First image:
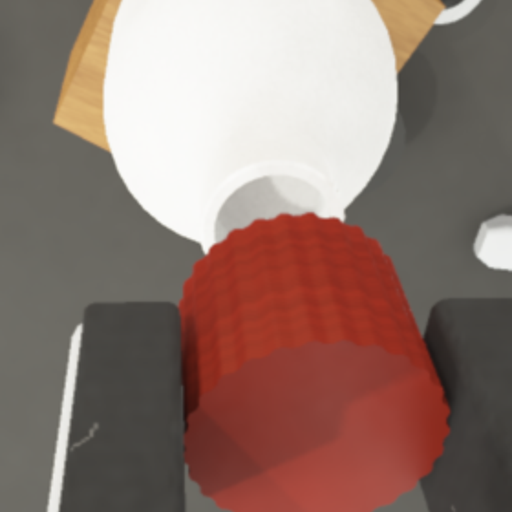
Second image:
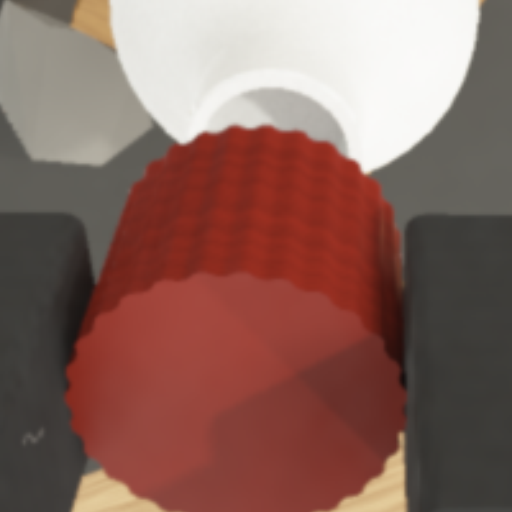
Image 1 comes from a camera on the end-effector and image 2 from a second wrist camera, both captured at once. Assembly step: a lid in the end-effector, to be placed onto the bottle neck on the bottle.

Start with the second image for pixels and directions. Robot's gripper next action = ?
It's lined up and straight, so slide it straight on.
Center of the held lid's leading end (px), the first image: x=287, y=311
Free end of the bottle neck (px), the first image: x=272, y=229
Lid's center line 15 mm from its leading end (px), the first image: x=303, y=392
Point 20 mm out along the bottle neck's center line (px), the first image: x=288, y=313
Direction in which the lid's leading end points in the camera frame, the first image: [-0.02, -0.70, 0.72]
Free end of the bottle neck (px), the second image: x=274, y=155
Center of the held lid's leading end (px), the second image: x=260, y=249
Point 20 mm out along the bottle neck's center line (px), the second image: x=260, y=256
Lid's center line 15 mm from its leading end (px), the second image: x=246, y=347
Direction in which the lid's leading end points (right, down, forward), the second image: [0.01, -0.58, 0.81]
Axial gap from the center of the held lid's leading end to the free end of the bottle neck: 19.2 mm
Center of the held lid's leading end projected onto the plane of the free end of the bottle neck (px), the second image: x=274, y=153
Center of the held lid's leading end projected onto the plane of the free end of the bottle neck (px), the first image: x=272, y=231
